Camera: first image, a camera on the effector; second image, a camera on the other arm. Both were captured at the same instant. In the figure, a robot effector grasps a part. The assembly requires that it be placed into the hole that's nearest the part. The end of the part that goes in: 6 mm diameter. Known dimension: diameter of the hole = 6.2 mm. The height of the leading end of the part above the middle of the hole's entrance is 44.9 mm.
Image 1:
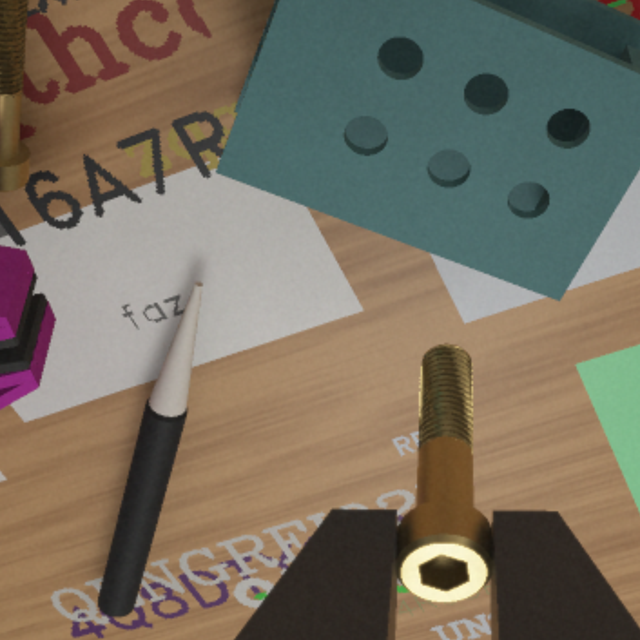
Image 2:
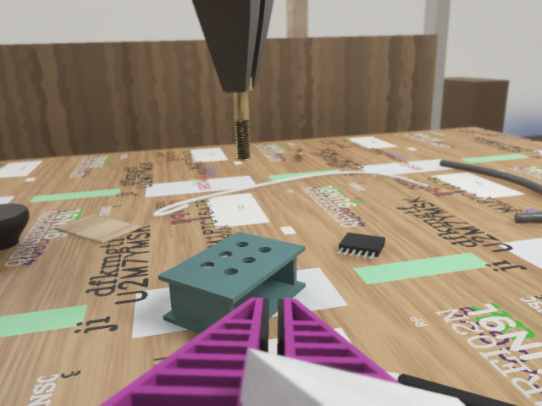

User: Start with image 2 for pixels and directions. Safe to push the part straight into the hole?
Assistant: Yes. It's lined up and straight, so push it straight in.
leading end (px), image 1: x=446, y=363
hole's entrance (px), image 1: x=448, y=168
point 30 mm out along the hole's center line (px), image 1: x=447, y=288
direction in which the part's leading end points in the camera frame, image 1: [-0.02, -0.62, 0.79]
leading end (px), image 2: x=243, y=159
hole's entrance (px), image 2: x=248, y=260
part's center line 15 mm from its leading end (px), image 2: x=241, y=121
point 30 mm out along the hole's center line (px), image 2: x=245, y=194
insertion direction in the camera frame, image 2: [0.03, 0.95, 0.31]
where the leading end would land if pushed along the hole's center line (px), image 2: x=248, y=260
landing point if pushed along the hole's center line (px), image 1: x=448, y=169
